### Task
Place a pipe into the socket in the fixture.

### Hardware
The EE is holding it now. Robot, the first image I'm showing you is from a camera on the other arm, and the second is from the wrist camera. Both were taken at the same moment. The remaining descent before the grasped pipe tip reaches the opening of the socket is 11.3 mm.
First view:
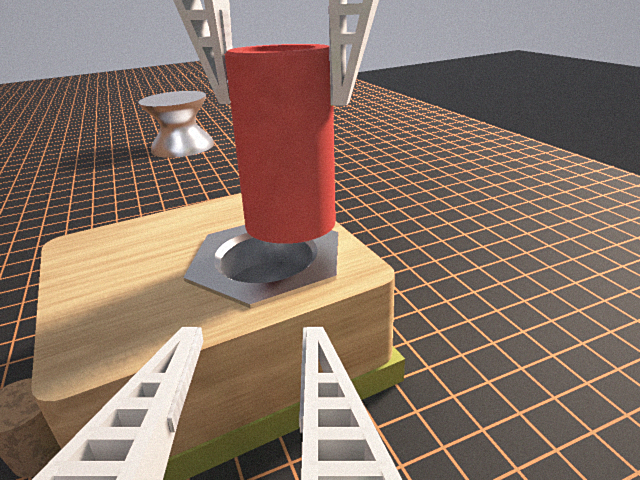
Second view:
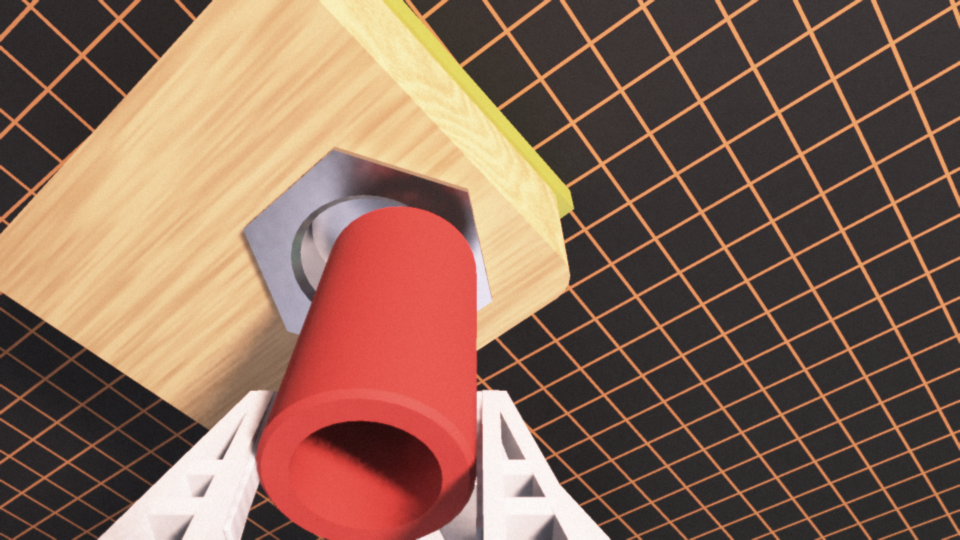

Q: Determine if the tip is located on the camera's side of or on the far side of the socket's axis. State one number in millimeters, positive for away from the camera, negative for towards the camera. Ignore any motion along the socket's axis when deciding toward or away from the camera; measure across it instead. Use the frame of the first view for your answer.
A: 1.6

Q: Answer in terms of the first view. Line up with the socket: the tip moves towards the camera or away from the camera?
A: Towards
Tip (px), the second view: (402, 273)
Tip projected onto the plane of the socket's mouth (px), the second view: (407, 248)
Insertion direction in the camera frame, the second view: [0.01, -0.55, 0.84]
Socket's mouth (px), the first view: (265, 253)
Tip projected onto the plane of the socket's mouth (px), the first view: (293, 247)
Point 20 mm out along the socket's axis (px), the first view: (259, 207)

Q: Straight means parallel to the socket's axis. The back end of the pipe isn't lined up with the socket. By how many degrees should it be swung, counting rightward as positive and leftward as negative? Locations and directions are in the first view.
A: -2°
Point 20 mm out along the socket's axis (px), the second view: (359, 314)

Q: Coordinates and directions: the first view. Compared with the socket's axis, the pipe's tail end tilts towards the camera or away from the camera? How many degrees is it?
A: 3° away

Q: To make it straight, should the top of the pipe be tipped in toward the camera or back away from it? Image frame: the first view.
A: It should be tipped 3 degrees in toward the camera.

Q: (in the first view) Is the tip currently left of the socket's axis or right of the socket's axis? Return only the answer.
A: Right

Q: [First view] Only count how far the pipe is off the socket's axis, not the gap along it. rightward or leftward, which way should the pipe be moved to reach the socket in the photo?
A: leftward
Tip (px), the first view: (290, 222)
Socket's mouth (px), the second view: (371, 266)
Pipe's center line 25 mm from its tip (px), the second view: (391, 336)

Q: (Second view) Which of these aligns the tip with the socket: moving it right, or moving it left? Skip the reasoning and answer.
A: Left

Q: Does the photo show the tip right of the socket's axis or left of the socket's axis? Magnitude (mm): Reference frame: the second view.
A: 7.8 mm right
